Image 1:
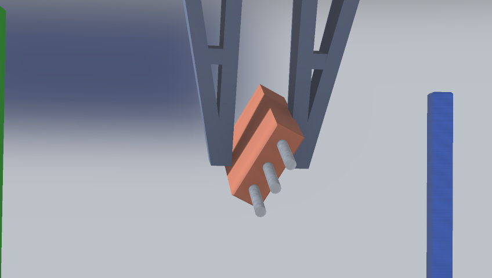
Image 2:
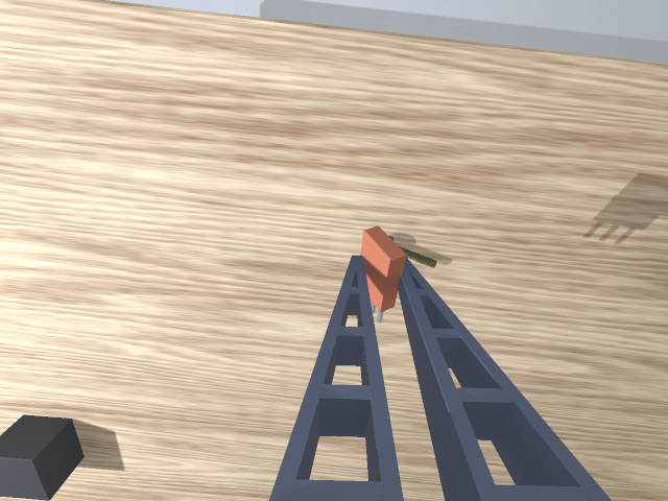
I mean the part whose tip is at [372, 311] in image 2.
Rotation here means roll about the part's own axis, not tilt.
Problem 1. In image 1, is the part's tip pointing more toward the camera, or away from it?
toward
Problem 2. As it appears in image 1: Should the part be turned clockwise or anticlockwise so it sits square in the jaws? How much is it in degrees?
anticlockwise, 27 degrees
